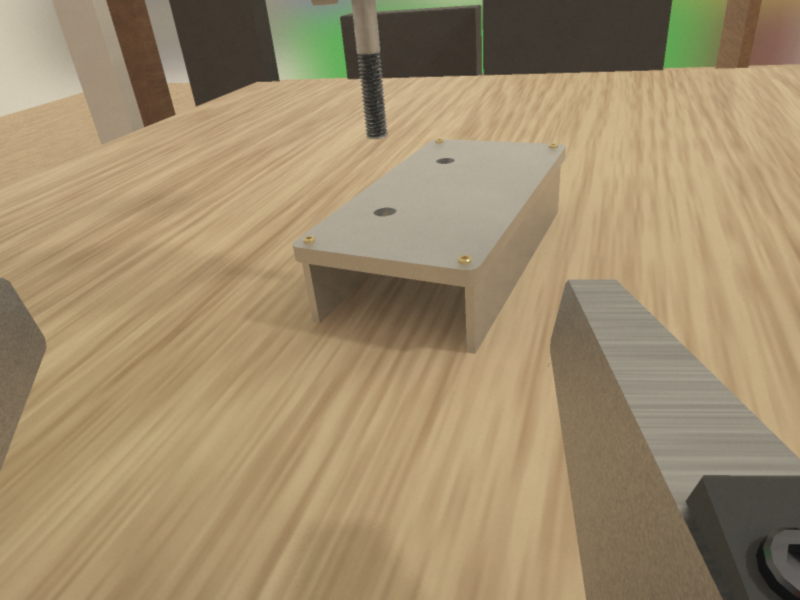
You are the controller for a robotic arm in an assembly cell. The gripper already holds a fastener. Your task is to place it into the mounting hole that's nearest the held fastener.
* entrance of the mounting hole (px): (384, 211)
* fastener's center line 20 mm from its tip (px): (371, 78)
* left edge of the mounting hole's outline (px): (373, 213)
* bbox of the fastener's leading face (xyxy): [366, 133, 387, 139]
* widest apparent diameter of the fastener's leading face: 21 px
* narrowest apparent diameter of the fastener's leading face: 6 px
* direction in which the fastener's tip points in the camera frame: [0.08, 0.86, 0.50]
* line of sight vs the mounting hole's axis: 68°
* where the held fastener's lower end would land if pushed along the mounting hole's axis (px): (385, 211)
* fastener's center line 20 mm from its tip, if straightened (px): (371, 78)

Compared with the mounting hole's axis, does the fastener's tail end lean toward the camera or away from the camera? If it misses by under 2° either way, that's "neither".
neither

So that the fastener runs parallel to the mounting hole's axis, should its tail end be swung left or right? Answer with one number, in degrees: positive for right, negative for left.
0
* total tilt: 0°
